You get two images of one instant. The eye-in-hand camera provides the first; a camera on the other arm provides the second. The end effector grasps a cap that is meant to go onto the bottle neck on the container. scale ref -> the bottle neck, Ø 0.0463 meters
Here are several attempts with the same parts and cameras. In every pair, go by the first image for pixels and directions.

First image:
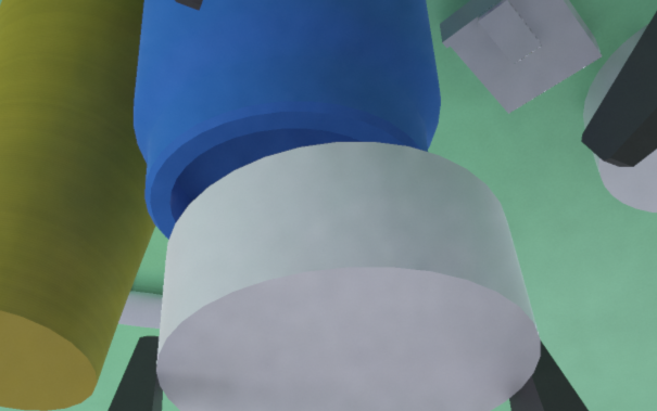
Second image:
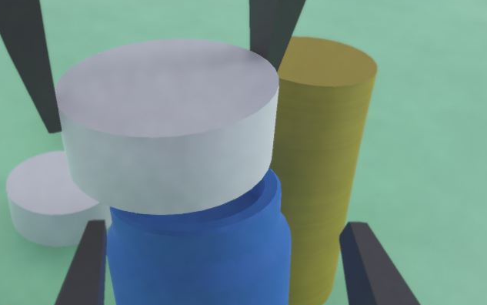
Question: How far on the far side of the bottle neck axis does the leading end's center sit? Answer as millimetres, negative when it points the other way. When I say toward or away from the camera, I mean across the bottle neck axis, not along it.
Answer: -1

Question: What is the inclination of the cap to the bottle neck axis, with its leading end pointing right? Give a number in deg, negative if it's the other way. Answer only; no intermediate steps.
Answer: -1

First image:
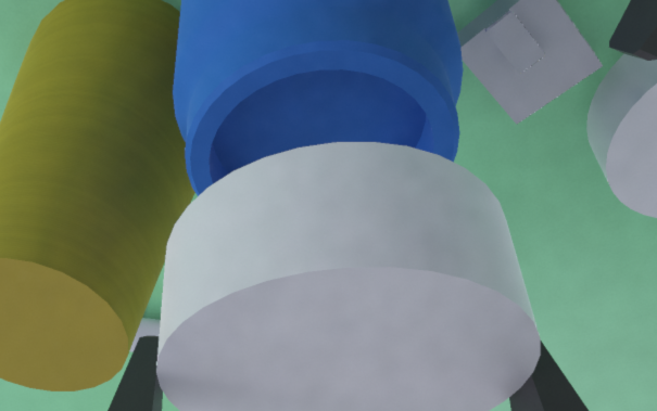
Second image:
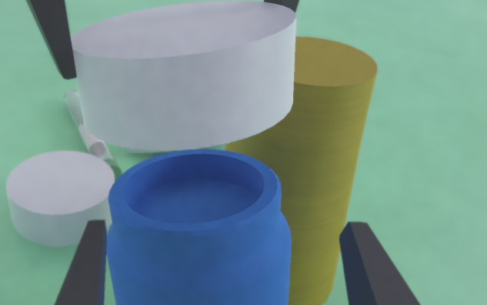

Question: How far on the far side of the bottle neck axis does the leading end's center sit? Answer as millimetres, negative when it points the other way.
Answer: 0

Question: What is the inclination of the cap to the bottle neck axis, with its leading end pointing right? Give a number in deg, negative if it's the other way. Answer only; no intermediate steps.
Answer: 0
